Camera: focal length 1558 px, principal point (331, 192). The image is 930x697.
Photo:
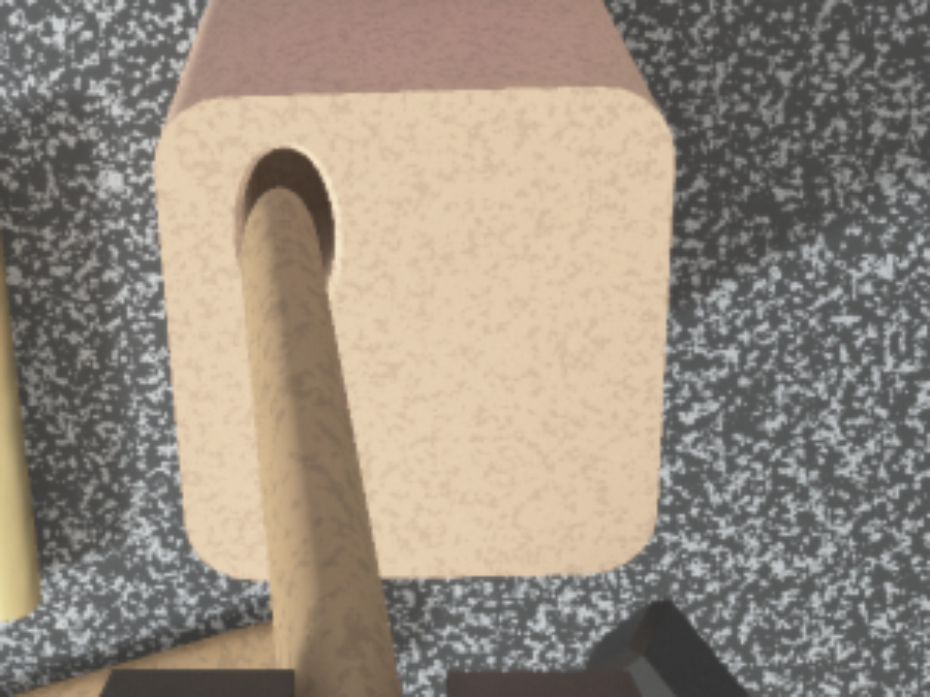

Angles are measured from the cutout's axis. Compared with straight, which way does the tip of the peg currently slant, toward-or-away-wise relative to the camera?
Toward the camera
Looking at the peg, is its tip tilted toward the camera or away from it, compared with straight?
toward
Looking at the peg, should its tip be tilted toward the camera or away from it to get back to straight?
away
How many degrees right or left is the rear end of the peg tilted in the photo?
7° right.
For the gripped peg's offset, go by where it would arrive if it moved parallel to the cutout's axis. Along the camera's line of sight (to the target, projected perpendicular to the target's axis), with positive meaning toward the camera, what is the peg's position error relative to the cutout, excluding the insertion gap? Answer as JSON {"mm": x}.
{"mm": 6}
